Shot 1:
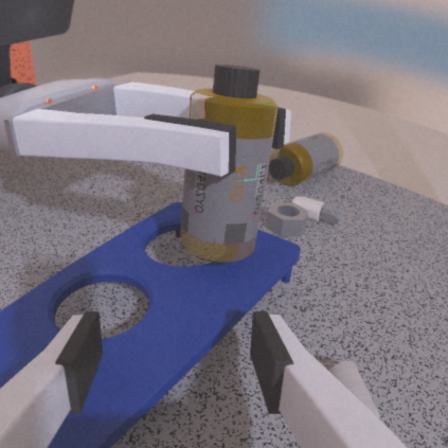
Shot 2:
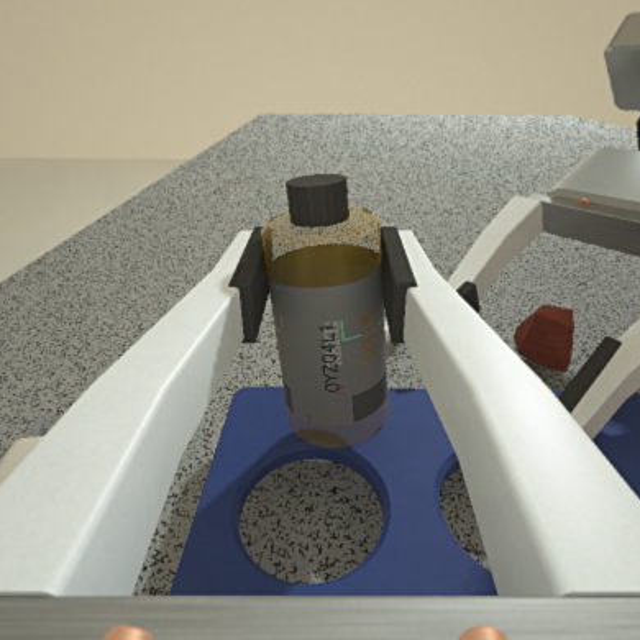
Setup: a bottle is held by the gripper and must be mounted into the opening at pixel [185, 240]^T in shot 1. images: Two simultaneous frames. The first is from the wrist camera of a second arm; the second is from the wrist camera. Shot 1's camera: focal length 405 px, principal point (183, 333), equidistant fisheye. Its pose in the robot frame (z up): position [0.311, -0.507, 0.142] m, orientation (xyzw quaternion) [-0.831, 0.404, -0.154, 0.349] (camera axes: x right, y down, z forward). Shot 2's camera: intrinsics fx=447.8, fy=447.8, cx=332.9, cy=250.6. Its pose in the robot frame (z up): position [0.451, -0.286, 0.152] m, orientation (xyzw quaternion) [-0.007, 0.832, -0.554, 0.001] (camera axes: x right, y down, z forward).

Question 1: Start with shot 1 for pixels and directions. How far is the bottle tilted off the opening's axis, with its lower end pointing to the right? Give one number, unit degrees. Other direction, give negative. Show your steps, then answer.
Lower end at (217, 245)
50 mm back along its center line: (228, 147)
If it were straight, that would be at (219, 148)
The difference has a component of 9.8 px to the right
At about 2.34 px/mm, that's 9.8 / 2.34 = 4.2 mm
Its top leans asin(4.2 / 50) = 5° that way, so its lower end points to the left
Final answer: -5
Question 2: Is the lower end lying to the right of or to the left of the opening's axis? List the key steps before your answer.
Lower end at (217, 245), opening at (185, 240)
Gap along the axis ≈ 11.4 mm
Pushed straight in, it lands at (216, 263)
Its miss has a component of 30.7 px to the right
Scale that way ≈ 1.89 px/mm
Offset = 30.7 / 1.89 = 16.2 mm
Final answer: Right
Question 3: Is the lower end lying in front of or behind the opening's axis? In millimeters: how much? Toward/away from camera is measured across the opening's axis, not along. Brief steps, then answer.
Shot 1: lower end at (217, 245), opening at (185, 240)
Shot 2: lower end at (338, 413), opening at (311, 502)
Let g be the gap along the axis, d the offset away from shot 1's camera, and s the offset to the right in shot 1
s ≈ 16.2 mm
In shot 1 it looks -2.7 mm out along the axis: 0.85 g + 0.53 d - 0.02 s = -2.7
In shot 2 it looks 10.4 mm across the axis (right is positive): -0.84 d - 0.54 s = 10.4
Solving: g = 11.4 mm, d = -22.8 mm
Final answer: 22.8 mm in front
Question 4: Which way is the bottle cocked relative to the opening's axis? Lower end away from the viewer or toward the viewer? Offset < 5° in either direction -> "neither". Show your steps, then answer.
If it were straight, the bottle would be seen about 57° from end-on
It's seen about 60° from end-on
Its top leans 60 - 57 = 3° away from the viewer, so its lower end points toward the viewer
Final answer: neither
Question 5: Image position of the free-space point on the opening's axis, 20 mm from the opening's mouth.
(184, 208)
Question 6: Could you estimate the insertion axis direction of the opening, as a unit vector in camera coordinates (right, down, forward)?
[0.03, 0.71, 0.71]
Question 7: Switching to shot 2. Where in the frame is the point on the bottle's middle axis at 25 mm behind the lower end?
(332, 355)
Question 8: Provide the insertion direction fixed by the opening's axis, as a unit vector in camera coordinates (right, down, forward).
[-0.01, 0.92, 0.39]
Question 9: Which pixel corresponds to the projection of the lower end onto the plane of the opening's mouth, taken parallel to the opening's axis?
(338, 438)
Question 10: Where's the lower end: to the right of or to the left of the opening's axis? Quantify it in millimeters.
9.2 mm right
